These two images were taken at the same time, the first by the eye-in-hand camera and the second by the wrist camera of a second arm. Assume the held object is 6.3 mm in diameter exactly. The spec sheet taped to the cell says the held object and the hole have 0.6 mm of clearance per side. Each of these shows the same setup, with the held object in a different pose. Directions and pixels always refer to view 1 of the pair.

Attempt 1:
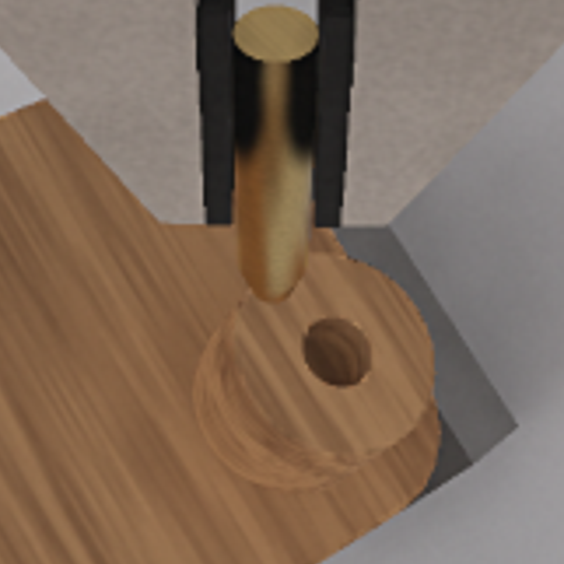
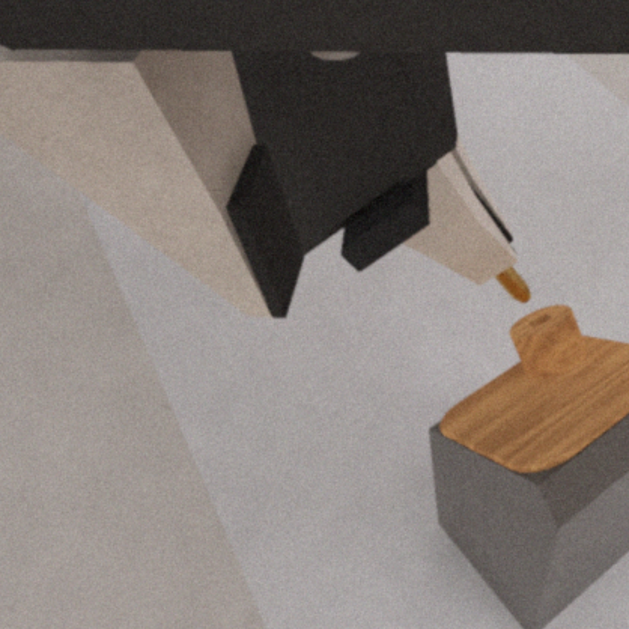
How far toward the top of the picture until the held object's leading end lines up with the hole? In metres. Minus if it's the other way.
-0.0006

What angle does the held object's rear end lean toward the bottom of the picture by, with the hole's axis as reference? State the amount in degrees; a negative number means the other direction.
-14

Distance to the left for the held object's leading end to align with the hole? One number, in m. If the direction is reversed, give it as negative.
-0.0110

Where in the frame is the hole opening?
[338, 351]

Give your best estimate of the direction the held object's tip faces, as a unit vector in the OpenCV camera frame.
[0.01, 0.63, 0.78]

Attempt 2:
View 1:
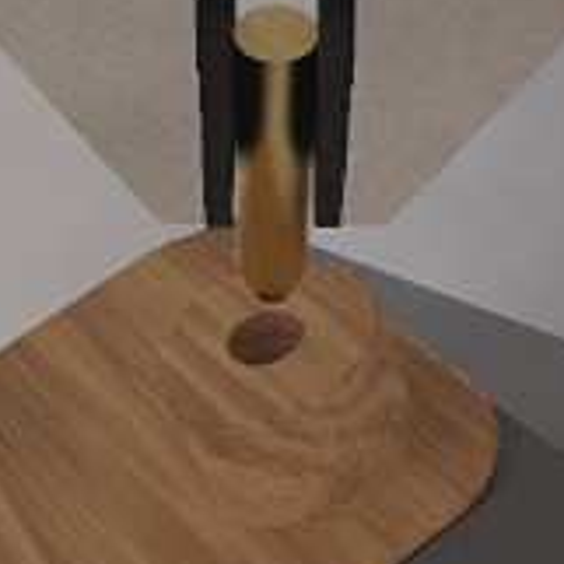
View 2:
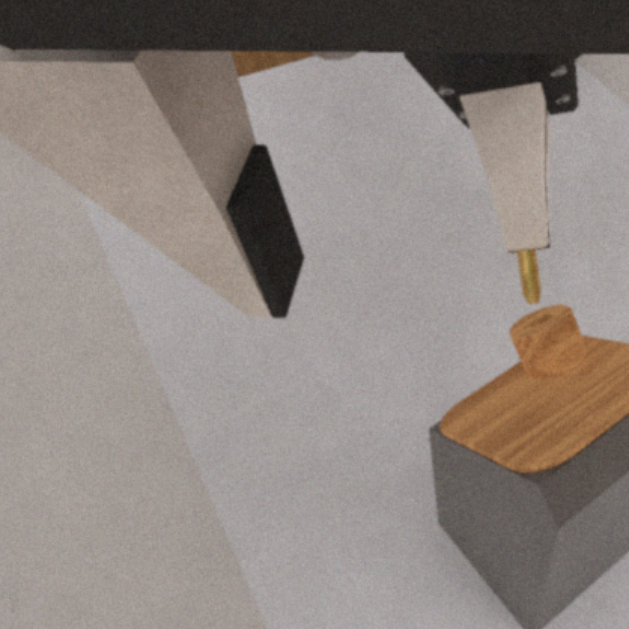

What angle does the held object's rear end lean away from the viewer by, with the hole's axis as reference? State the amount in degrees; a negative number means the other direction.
-17

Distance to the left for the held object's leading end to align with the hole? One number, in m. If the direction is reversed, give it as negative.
+0.0022

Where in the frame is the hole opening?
[265, 335]

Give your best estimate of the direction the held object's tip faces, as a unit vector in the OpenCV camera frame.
[0.01, 0.63, 0.78]
